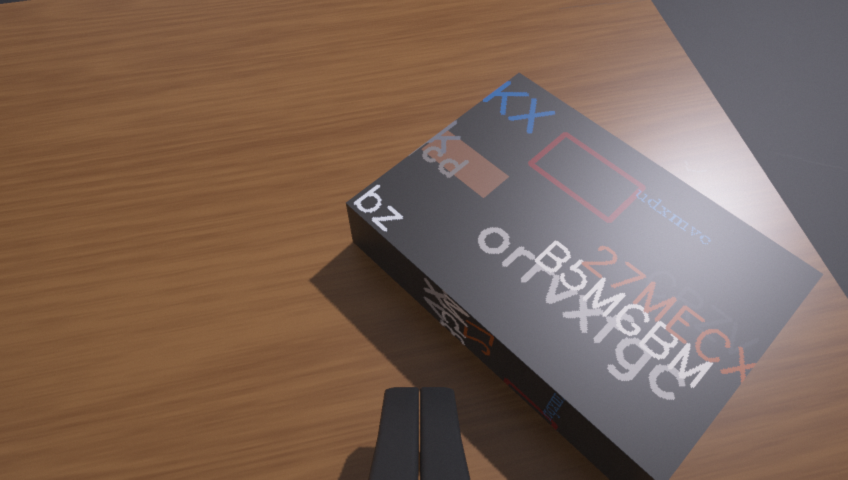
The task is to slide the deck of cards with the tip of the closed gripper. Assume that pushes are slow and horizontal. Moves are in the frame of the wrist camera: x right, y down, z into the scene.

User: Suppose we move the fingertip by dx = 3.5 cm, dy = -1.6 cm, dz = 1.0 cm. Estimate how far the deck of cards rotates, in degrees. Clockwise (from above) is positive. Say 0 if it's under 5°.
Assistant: -21

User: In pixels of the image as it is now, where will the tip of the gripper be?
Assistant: (579, 309)
